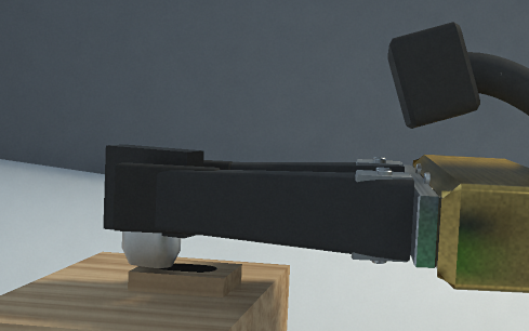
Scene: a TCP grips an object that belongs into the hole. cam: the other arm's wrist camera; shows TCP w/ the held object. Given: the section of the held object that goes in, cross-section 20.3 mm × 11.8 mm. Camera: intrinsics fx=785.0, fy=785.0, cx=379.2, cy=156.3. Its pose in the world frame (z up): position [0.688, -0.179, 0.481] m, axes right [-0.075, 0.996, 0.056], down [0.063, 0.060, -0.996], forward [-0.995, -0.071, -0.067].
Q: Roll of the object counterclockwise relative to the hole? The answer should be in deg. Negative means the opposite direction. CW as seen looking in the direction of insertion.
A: -14
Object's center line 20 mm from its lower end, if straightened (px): [152, 205]
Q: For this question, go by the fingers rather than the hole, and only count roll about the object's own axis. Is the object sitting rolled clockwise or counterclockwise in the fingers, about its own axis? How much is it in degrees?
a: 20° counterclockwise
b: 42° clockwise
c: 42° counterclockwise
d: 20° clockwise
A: d
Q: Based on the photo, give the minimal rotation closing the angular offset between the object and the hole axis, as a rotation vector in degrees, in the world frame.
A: [0, 0, 0]
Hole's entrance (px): [187, 267]
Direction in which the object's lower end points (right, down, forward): [-0.06, 1.00, 0.07]
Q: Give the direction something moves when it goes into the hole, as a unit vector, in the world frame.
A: [0.00, 0.00, -1.00]
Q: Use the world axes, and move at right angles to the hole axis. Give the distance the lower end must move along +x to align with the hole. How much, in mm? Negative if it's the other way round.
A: -7.5
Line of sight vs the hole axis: 78°
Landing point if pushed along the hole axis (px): [150, 270]
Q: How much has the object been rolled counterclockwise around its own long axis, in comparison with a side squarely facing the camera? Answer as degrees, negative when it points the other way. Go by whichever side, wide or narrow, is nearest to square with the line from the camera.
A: -34
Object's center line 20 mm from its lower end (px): [152, 205]
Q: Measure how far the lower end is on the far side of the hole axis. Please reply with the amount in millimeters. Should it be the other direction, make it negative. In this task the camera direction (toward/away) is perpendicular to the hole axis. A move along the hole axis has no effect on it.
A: -3.9
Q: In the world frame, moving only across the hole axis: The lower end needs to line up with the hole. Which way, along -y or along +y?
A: +y
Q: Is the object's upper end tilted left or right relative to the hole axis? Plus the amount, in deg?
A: 0°
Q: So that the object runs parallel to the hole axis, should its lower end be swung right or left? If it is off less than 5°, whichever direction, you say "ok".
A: ok
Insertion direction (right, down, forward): [-0.06, 1.00, 0.07]
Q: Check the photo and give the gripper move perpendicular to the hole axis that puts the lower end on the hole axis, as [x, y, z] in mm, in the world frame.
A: [-7.5, 10.2, 0.0]
